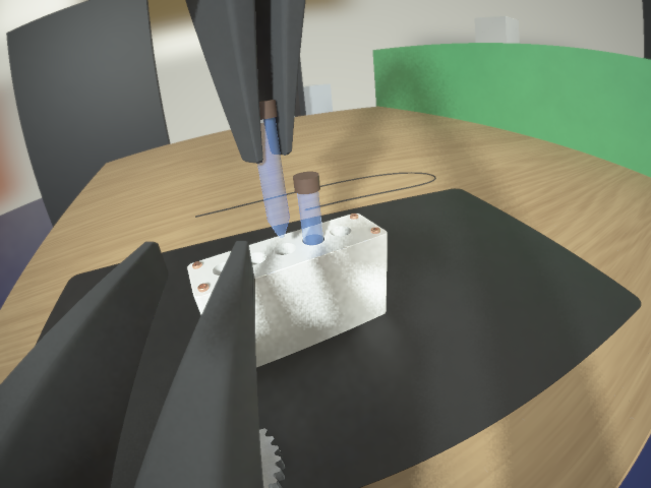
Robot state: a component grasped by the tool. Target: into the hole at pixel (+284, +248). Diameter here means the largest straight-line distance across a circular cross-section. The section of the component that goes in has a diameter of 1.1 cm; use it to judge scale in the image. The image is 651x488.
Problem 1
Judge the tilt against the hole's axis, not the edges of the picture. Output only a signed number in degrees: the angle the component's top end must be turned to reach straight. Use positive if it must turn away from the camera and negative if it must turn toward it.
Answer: -3
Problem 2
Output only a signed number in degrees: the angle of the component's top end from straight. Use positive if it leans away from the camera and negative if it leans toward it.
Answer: 3
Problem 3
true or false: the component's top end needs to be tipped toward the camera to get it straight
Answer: true
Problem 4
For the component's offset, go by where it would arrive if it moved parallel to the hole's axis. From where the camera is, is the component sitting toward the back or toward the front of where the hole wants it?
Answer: front
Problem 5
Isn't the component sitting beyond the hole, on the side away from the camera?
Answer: No
